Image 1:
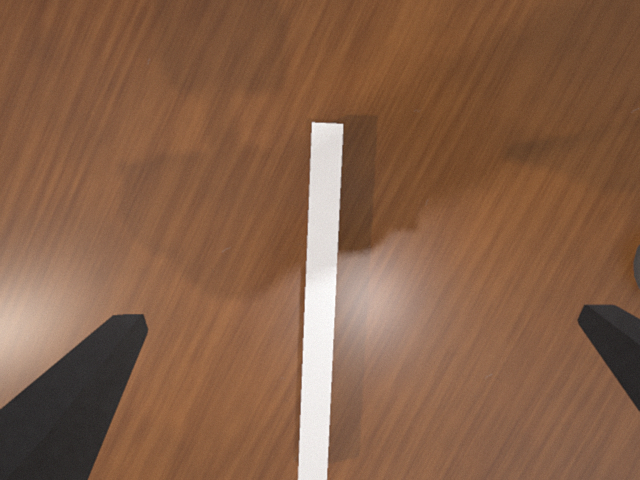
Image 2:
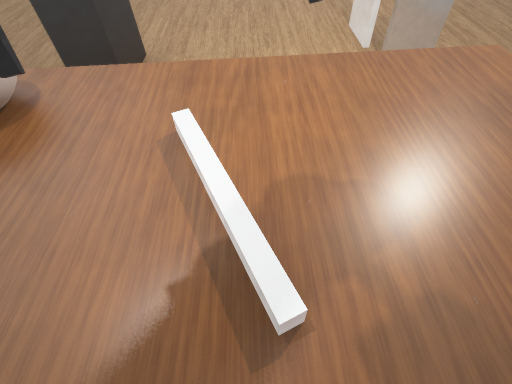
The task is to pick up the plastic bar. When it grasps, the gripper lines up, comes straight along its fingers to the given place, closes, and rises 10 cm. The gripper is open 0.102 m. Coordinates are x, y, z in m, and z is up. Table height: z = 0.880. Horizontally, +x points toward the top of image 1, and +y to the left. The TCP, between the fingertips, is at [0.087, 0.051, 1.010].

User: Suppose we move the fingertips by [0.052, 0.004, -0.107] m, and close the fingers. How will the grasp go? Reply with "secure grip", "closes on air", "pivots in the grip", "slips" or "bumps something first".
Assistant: closes on air

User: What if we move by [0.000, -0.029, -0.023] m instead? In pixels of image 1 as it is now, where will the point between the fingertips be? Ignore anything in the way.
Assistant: [452, 293]

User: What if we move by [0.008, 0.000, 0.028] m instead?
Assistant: [390, 317]
